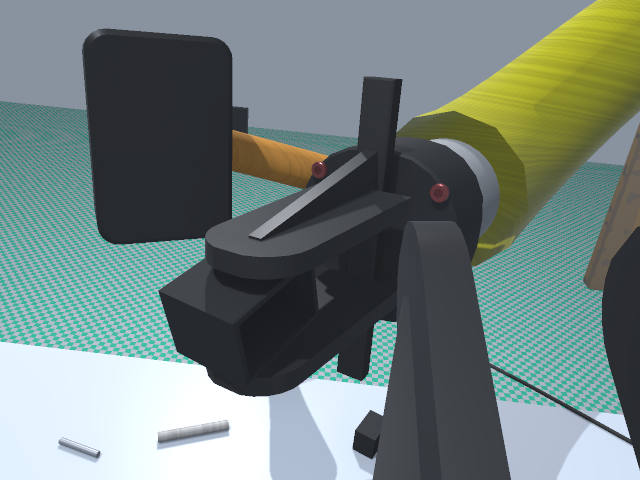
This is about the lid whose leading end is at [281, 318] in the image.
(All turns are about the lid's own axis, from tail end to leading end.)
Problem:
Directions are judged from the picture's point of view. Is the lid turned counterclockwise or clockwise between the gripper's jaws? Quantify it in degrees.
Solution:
Counterclockwise, 15.0°
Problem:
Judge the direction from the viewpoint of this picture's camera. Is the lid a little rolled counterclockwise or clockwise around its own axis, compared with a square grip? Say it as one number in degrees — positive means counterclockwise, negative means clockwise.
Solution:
15.0
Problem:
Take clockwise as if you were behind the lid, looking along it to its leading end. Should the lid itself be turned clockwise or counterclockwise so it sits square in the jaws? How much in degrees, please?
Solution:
Counterclockwise, 15.0°
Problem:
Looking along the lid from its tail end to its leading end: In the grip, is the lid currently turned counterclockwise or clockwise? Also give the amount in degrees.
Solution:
Clockwise, 15.0°
